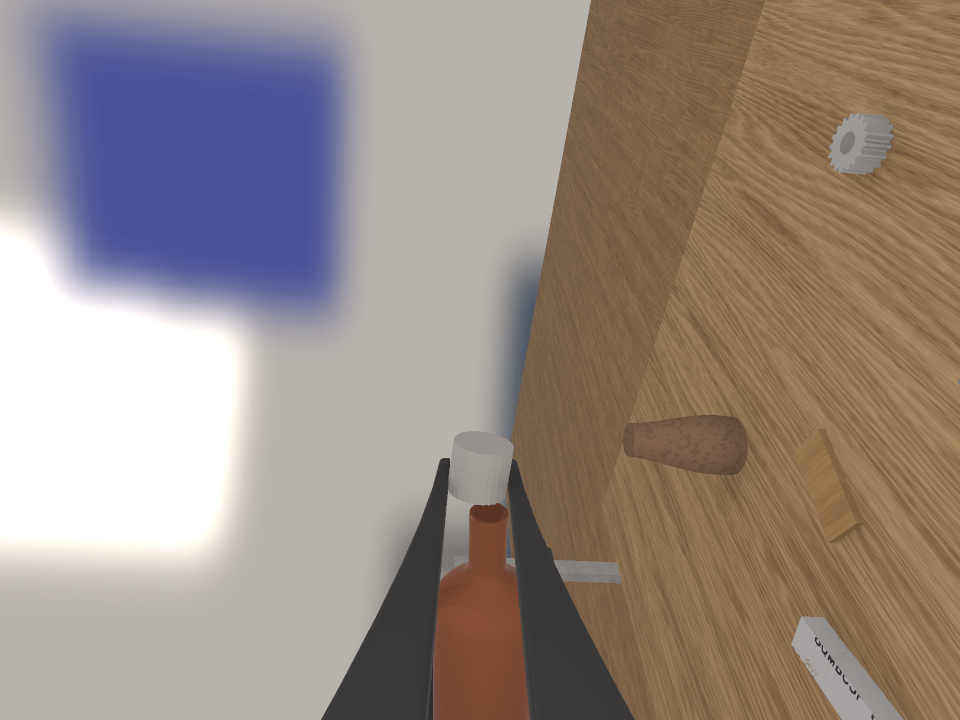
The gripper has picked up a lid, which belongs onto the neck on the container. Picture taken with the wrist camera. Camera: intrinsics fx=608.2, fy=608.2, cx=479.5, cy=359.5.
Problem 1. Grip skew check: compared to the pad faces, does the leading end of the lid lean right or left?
Left
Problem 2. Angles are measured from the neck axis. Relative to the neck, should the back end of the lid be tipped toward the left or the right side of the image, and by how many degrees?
Toward the left side, 7 degrees
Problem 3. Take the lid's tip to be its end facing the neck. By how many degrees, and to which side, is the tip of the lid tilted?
7° to the left
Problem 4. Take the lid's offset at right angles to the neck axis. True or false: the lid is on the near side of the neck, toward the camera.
False
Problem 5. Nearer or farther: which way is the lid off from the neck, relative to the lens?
Farther
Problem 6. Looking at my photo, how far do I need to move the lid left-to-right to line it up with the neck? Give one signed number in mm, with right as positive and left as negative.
+4 mm
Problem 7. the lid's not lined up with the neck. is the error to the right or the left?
to the left
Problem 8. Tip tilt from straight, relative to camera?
7° toward the camera.
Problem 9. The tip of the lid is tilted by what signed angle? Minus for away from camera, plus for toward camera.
+7°
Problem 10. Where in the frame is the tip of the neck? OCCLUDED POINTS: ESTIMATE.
(488, 512)
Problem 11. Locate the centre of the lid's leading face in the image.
(476, 490)
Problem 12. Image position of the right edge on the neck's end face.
(508, 512)
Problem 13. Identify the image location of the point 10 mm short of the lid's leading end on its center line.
(481, 458)
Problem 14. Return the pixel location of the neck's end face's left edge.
(469, 511)
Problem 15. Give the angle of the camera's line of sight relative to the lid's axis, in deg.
64
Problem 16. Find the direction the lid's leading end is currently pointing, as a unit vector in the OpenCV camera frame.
[-0.14, 0.96, 0.25]
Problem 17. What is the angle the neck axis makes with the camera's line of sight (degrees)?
55
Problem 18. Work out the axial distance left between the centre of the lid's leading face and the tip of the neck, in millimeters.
6
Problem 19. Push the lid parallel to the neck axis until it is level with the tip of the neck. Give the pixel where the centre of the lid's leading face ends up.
(476, 509)
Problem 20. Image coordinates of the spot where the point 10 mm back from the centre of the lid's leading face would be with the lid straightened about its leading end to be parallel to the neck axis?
(477, 459)
